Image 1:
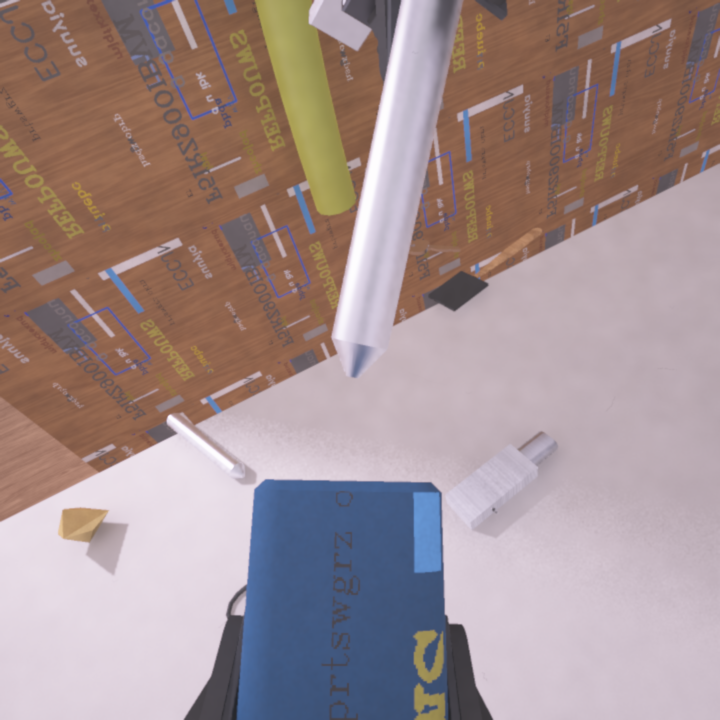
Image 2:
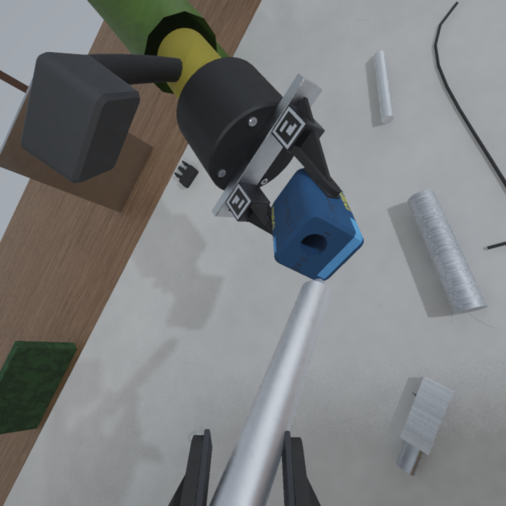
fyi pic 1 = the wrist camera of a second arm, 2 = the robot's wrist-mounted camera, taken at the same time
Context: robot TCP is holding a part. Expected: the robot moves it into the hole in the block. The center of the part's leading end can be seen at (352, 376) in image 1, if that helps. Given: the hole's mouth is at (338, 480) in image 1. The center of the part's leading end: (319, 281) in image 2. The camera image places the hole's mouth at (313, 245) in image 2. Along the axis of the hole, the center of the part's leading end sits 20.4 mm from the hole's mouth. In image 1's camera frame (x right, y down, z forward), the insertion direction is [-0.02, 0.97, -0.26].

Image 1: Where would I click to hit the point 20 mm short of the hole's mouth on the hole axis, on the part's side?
(341, 376)
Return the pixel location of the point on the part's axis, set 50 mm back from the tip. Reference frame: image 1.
(405, 126)
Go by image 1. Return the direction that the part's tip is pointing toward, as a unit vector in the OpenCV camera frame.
[-0.21, 0.98, 0.07]
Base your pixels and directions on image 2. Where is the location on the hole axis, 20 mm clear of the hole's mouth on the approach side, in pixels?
(320, 275)
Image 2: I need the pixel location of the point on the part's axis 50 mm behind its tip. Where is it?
(279, 391)
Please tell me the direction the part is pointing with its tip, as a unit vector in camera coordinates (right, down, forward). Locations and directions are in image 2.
[0.38, -0.57, 0.73]
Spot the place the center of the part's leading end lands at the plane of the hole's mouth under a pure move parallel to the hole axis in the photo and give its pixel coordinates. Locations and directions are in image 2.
(313, 249)
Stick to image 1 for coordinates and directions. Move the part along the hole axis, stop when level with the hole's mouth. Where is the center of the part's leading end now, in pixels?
(350, 481)
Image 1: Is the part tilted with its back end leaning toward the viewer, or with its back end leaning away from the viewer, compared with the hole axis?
toward
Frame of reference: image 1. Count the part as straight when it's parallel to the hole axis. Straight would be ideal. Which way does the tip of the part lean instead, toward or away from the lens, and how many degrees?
Away from the lens, 19°
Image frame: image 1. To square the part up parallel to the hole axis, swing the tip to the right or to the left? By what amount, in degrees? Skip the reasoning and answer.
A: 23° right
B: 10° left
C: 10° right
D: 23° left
C
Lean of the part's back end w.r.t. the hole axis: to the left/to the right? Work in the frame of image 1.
right
